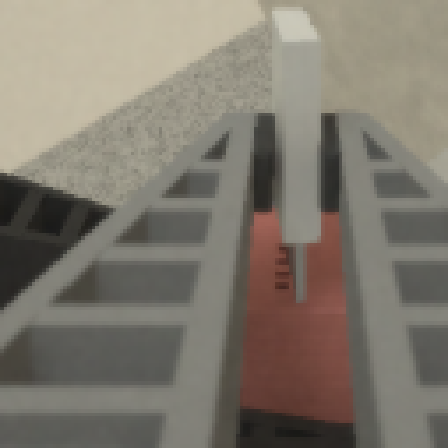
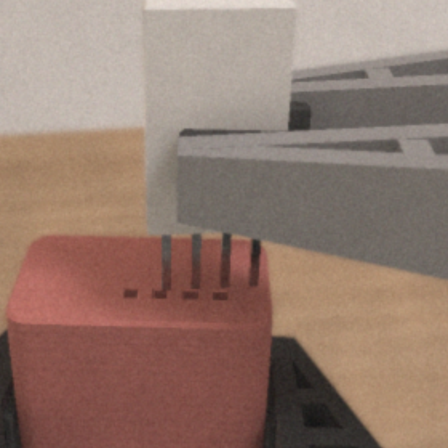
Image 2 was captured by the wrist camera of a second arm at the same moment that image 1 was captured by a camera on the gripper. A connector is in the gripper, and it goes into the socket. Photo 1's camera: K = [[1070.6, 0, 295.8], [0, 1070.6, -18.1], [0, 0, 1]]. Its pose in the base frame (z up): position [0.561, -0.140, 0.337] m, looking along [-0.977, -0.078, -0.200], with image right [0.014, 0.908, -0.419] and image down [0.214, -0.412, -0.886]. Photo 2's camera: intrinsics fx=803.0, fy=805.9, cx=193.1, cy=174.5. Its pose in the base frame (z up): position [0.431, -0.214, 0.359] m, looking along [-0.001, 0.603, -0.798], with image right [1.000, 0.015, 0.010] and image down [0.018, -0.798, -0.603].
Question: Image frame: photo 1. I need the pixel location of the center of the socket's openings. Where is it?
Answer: (283, 266)

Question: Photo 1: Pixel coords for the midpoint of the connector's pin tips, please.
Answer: (295, 280)

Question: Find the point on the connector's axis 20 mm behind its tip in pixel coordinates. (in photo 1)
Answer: (295, 135)

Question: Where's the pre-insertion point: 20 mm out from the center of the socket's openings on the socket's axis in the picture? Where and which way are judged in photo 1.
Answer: (283, 125)

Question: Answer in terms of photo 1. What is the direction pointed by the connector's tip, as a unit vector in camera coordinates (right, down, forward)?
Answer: [0.00, 0.98, 0.21]

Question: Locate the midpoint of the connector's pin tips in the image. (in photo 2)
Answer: (209, 285)

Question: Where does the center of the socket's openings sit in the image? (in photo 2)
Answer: (175, 293)

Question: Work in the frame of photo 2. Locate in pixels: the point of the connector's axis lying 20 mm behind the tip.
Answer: (214, 134)

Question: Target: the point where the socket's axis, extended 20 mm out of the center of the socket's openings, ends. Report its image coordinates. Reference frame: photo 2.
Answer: (175, 140)

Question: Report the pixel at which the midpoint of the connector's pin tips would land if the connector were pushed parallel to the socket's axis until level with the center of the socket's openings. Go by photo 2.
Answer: (209, 286)

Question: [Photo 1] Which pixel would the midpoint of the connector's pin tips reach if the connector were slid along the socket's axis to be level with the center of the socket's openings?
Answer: (295, 281)

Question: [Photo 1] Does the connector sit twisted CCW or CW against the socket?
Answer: It sits twisted 6° CCW.

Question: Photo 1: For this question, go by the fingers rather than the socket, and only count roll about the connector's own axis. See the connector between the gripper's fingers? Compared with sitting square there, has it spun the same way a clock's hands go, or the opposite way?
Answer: It has spun the opposite way to a clock's hands, by 6°.

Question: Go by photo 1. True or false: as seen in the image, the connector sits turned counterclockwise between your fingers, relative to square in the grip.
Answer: True

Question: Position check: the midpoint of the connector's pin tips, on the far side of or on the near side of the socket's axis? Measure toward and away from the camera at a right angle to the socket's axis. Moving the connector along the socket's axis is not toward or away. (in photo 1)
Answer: Near side

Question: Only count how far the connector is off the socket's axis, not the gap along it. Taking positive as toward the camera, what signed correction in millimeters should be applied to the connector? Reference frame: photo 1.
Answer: -4.1 mm

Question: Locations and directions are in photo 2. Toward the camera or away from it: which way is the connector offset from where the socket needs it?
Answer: Away

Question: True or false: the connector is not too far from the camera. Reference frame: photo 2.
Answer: False
